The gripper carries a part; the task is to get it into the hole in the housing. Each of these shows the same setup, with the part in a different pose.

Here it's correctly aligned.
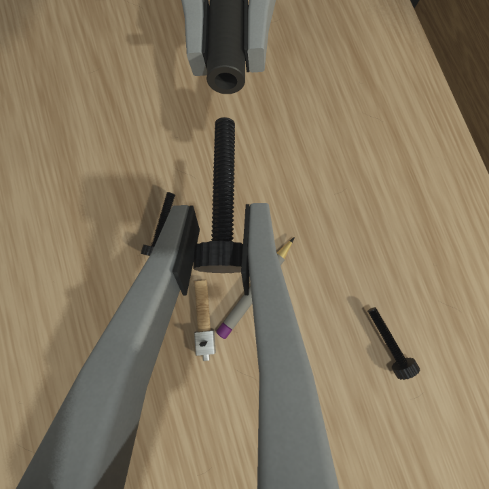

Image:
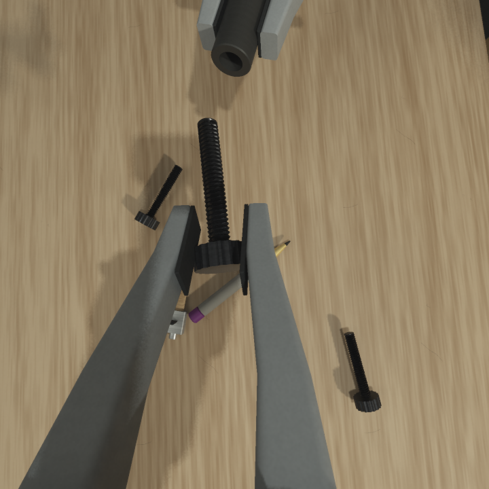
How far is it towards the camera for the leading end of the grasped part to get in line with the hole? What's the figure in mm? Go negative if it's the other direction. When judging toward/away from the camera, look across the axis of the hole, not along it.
+9

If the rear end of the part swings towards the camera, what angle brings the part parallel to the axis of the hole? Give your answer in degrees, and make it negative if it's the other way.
-8.2

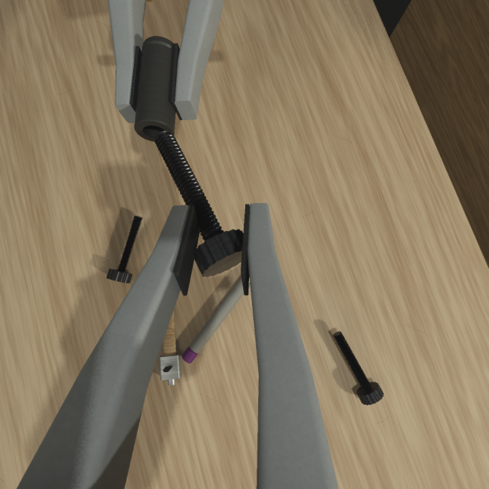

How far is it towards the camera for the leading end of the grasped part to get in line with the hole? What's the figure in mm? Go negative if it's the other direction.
-4

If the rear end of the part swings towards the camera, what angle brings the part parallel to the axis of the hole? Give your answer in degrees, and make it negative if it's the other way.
-12.4

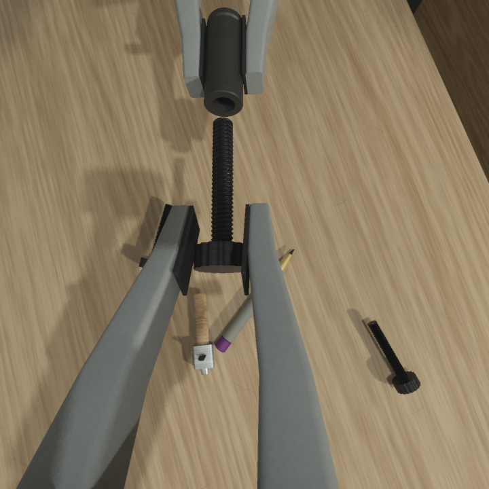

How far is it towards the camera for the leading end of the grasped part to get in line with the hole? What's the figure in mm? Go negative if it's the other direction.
0

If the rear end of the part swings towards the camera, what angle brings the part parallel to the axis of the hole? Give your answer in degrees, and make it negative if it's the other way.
-0.1

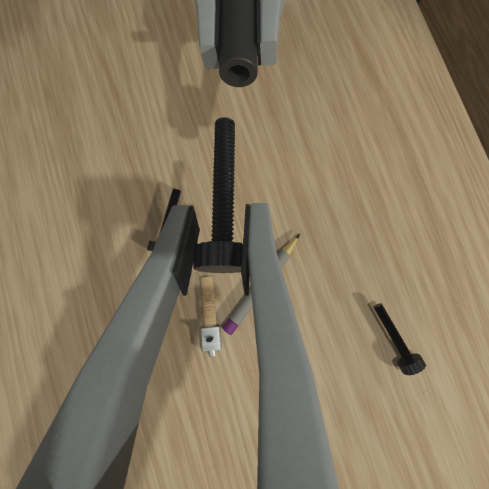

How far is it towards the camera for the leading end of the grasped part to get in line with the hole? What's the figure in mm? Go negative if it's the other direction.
+1

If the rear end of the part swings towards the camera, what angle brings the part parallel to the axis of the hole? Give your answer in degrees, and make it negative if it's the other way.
0.0

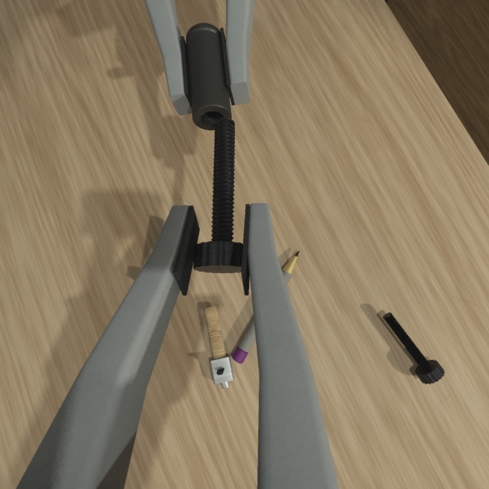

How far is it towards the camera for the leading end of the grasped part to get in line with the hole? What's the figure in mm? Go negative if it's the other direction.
-2

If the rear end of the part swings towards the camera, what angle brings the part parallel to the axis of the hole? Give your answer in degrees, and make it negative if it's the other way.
+1.3

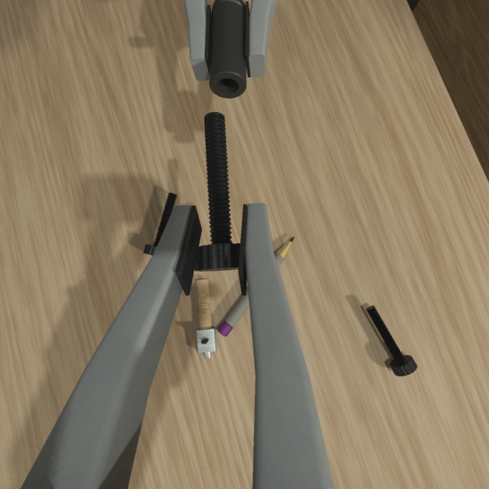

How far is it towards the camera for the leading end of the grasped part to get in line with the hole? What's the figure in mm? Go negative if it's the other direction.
-8

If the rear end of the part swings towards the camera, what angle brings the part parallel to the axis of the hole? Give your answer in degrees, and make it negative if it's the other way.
+5.2

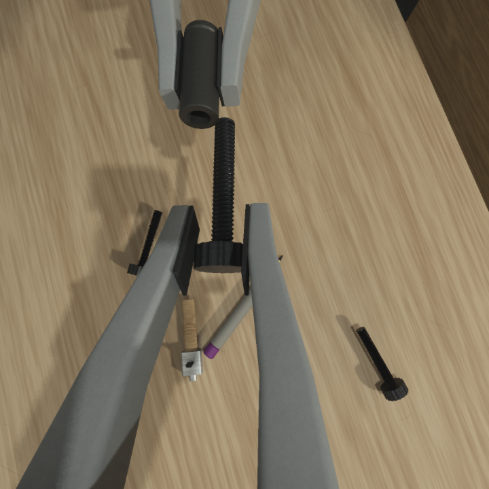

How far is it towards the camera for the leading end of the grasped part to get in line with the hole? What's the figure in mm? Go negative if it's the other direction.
-3

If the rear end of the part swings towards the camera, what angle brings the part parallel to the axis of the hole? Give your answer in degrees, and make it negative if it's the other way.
0.0
